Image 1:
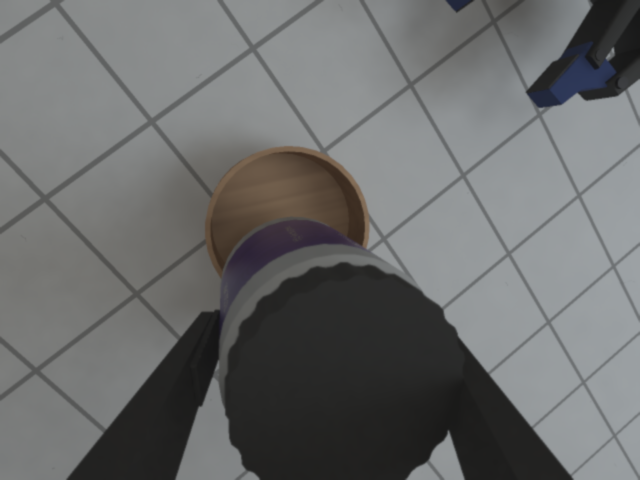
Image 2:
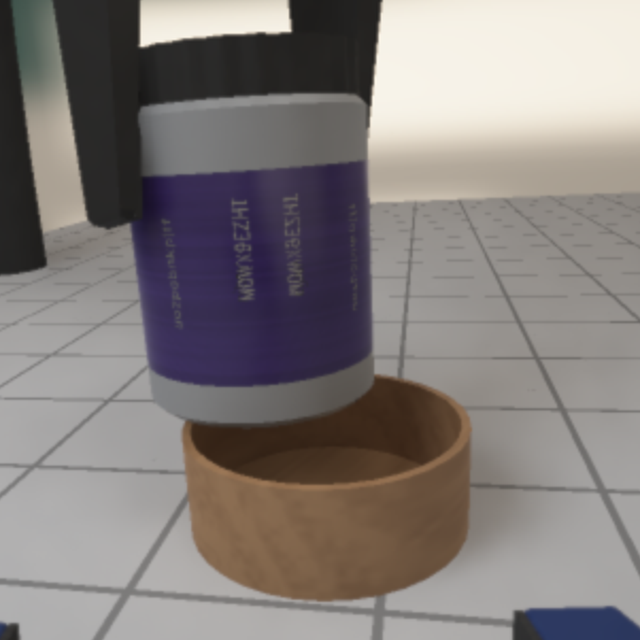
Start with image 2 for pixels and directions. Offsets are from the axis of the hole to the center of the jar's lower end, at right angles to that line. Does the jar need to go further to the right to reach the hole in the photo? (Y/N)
Y
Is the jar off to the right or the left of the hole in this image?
The left
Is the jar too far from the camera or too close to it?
Too far from the camera, by 17.5 mm.
